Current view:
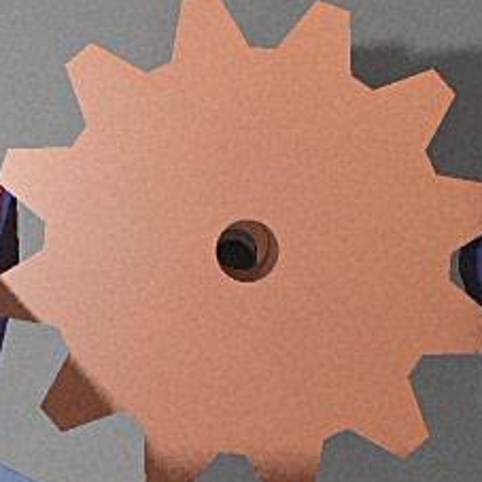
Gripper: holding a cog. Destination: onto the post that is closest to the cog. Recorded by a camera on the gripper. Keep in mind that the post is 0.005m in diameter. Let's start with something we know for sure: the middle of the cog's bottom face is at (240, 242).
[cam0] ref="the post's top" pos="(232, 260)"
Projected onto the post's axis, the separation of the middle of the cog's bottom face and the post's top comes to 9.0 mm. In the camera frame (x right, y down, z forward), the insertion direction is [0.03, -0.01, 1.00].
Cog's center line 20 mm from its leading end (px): (246, 249)
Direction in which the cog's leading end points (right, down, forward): [0.00, -0.01, 1.00]
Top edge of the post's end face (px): (232, 236)
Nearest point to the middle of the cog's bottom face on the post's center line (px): (232, 264)

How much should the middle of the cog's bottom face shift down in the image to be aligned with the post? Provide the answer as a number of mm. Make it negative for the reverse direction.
2.1

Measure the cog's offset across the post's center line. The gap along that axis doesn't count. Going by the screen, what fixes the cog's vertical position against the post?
Bring it lower
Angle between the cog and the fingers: 21°
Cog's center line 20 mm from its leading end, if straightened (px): (240, 249)

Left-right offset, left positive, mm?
-0.8 mm

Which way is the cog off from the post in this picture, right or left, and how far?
Right, 0.8 mm
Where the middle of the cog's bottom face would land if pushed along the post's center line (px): (240, 240)
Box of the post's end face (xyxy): [208, 236, 257, 284]

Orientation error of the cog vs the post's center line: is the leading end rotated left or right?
Left

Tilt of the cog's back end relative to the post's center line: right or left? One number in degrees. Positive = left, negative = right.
-2
